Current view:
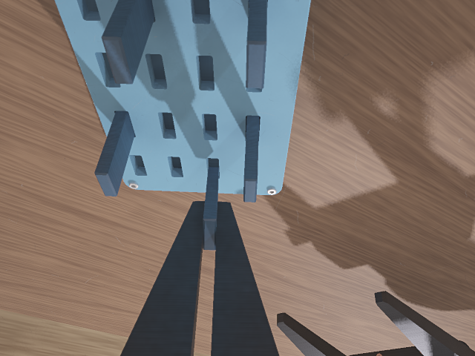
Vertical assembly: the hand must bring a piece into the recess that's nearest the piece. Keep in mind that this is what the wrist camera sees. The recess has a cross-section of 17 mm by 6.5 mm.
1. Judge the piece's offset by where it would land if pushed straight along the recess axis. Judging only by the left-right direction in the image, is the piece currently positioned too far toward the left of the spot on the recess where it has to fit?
No
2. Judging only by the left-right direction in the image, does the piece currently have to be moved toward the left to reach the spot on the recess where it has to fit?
Yes
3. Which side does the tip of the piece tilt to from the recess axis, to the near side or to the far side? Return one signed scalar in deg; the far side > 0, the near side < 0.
24
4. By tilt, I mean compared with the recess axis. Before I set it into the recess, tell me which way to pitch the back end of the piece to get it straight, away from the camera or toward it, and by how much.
Away from the camera by 24°
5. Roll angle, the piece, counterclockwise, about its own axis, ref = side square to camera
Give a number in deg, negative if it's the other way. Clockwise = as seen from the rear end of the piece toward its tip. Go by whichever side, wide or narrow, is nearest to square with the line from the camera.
2
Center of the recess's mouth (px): [213, 168]
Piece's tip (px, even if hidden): [213, 180]
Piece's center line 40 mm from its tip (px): [210, 226]
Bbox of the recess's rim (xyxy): [205, 157, 219, 178]
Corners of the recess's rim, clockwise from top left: [205, 157], [218, 158], [219, 178], [207, 178]
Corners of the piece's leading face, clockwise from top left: [209, 167], [218, 167], [217, 193], [208, 192]
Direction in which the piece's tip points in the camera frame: [-0.02, -0.48, 0.87]
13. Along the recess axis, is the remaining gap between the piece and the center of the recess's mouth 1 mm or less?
No
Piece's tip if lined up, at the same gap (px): [211, 180]
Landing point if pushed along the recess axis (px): [214, 168]
